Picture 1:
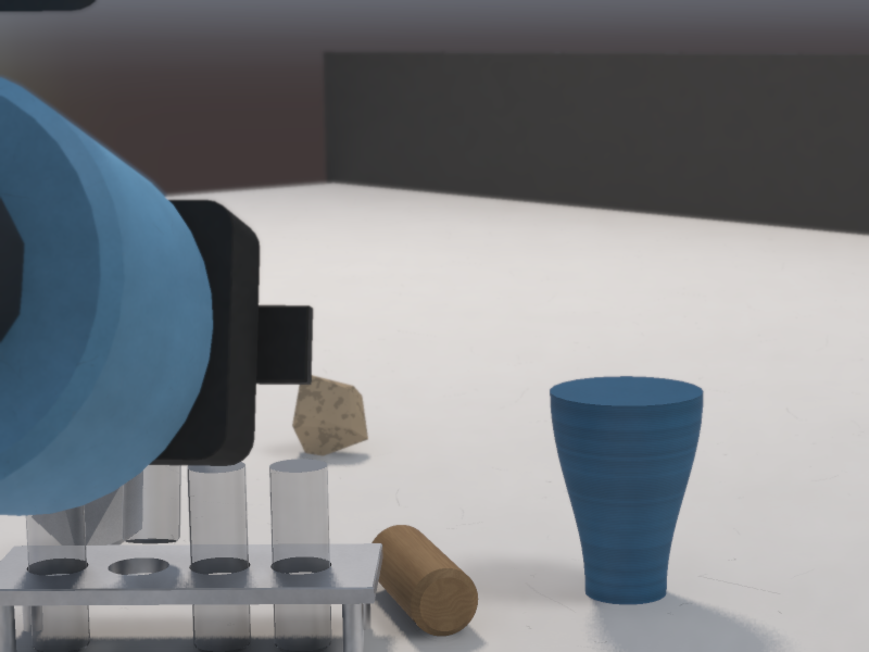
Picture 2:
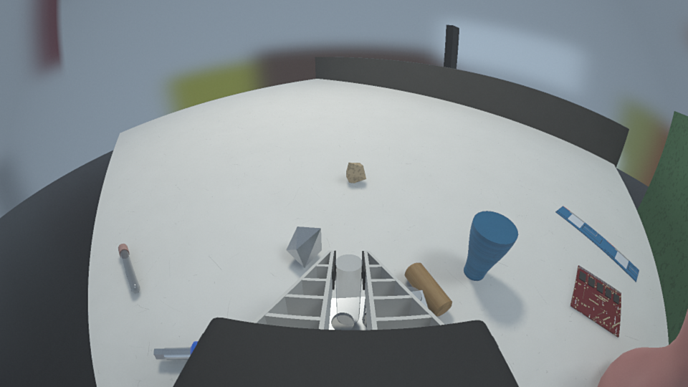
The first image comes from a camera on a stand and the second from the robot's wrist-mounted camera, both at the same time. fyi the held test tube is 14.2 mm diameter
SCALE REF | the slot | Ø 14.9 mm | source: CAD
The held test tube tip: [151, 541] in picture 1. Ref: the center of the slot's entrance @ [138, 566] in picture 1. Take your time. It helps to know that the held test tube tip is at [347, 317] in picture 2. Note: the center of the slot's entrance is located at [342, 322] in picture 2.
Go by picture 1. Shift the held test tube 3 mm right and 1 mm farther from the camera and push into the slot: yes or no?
No. That move goes the wrong way. Tilt the held test tube's rear end 3° left and 10° closer to the camera, pivoting on its tip. Shift the held test tube 3 mm left and 1 mm farther from the camera. Then guide it straight in.
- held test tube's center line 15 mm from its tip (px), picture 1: [152, 479]
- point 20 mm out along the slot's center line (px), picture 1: [135, 487]
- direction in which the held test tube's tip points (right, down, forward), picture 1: [-0.01, 1.00, -0.02]
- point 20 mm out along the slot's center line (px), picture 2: [342, 307]
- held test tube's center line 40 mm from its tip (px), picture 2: [348, 270]
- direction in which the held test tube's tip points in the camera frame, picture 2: [0.00, 0.92, 0.39]
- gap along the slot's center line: 6 mm
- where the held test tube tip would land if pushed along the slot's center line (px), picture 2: [347, 321]
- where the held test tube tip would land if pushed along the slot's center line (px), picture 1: [152, 566]
